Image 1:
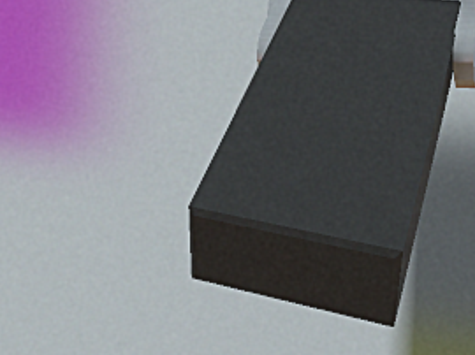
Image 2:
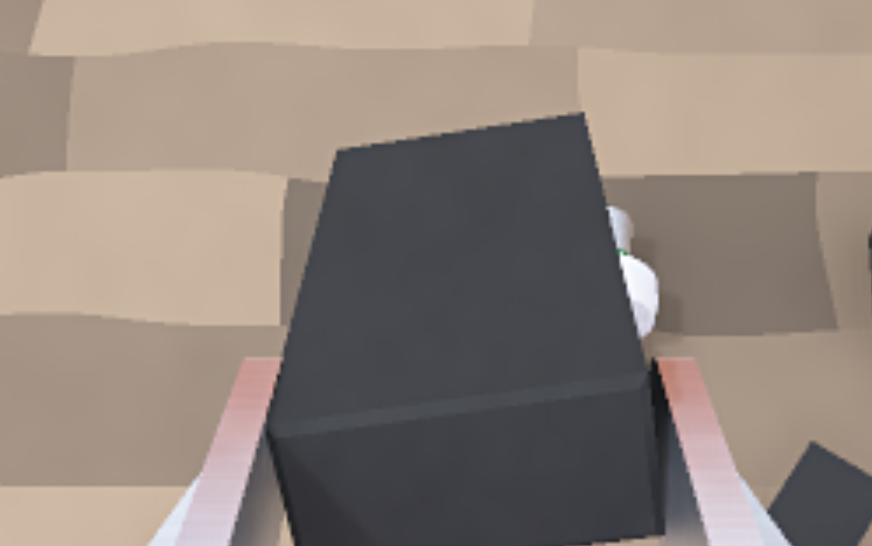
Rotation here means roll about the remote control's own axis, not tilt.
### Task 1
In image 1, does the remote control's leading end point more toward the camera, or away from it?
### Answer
Toward
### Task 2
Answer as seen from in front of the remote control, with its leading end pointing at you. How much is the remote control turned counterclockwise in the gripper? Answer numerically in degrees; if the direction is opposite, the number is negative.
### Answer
-9
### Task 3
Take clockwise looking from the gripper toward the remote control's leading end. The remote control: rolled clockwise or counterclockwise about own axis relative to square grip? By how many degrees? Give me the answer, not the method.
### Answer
Counterclockwise, 9 deg
